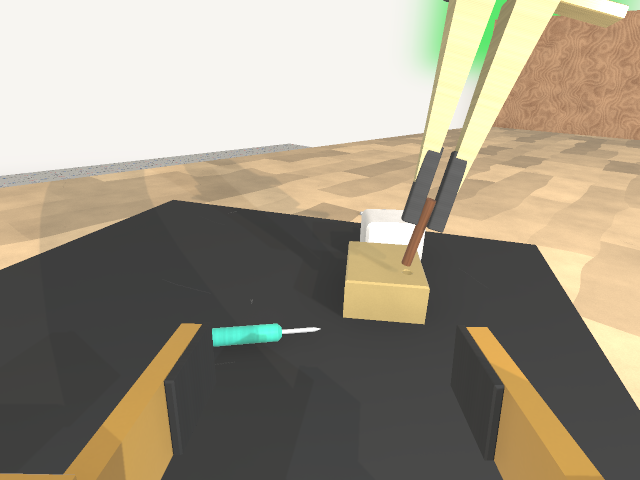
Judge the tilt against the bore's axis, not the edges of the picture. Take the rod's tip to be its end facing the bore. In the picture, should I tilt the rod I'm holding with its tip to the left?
No

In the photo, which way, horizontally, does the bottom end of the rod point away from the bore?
Left

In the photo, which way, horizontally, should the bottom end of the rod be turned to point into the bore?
Right

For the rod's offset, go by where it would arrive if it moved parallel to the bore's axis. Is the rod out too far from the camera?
No

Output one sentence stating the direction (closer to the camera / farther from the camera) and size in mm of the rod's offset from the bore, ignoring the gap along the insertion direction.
The rod is 4.9 mm closer to the camera.

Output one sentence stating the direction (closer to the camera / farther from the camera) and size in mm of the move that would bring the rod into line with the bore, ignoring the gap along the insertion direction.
Move it 4.9 mm farther from the camera.

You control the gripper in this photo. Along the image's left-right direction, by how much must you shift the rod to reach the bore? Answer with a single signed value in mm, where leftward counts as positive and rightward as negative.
-1.4 mm

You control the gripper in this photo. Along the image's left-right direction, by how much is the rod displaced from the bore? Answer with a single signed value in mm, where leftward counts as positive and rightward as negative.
+1.4 mm
